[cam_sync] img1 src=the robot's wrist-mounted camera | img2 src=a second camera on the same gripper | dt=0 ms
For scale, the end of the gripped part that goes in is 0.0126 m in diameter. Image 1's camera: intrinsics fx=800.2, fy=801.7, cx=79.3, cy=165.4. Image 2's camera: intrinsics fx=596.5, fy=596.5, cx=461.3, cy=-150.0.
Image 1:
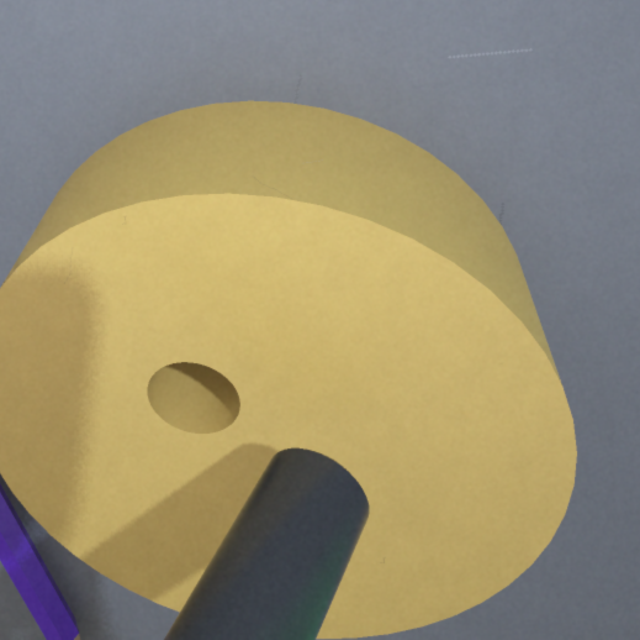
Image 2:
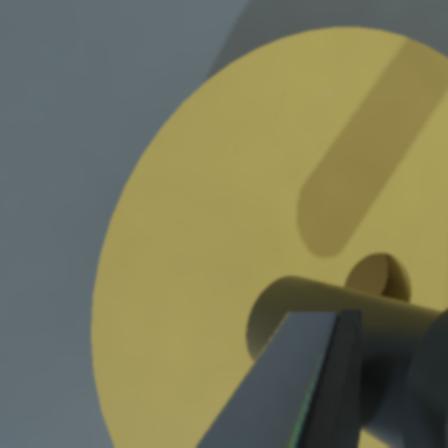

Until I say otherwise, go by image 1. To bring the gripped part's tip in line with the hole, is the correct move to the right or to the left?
left
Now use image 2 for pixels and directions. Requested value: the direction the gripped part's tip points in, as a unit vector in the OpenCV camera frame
[-0.57, 0.41, 0.71]
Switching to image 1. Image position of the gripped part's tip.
(320, 484)
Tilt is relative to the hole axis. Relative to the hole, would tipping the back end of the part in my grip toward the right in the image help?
Yes
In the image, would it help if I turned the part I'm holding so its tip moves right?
No
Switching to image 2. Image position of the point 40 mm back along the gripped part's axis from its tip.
(404, 371)
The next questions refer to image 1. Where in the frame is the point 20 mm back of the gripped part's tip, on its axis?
(251, 617)
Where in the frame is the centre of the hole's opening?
(193, 398)
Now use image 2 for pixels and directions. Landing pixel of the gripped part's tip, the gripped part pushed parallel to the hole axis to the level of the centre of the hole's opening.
(281, 308)
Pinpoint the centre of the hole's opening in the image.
(377, 294)
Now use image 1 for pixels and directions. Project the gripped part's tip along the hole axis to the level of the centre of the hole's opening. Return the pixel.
(321, 416)
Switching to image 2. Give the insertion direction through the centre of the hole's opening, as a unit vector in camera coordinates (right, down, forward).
[-0.27, 0.46, 0.85]
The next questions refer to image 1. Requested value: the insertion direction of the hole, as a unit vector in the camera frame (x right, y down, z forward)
[0.27, -0.46, 0.85]
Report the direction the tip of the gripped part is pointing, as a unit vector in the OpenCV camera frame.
[0.57, -0.41, 0.71]
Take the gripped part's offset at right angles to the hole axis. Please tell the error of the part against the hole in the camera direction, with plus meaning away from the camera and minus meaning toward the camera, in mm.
-1 mm
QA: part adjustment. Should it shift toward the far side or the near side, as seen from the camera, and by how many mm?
Far side, 1 mm
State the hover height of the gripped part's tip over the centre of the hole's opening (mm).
11 mm
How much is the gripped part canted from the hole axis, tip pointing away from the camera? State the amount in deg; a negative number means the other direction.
-1.3
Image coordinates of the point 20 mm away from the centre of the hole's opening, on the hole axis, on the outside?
(167, 517)
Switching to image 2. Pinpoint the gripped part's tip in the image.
(282, 321)
